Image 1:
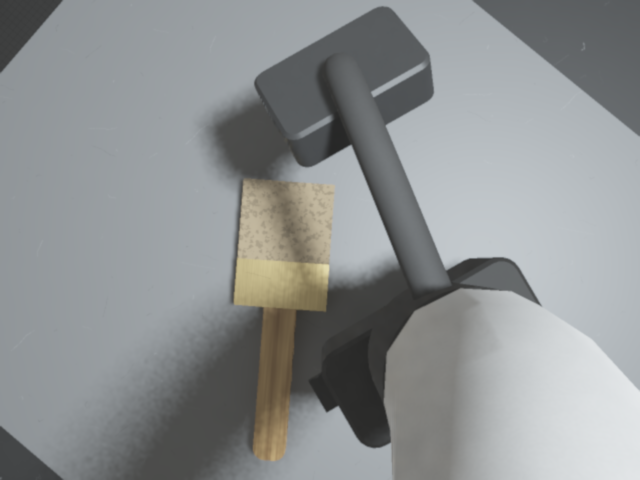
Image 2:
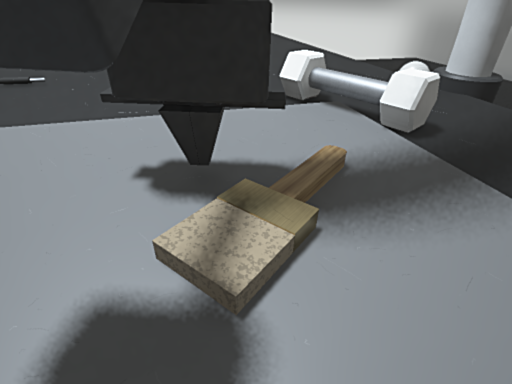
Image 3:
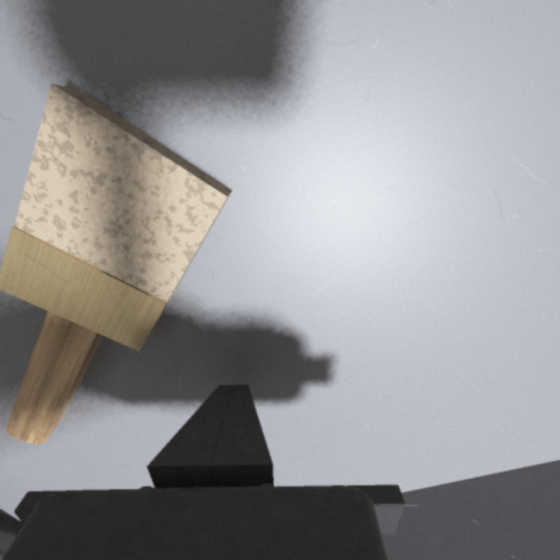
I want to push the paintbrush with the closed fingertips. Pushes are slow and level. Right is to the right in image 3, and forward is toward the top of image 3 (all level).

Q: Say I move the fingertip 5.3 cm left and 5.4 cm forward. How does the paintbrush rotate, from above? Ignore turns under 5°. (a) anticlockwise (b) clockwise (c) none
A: c
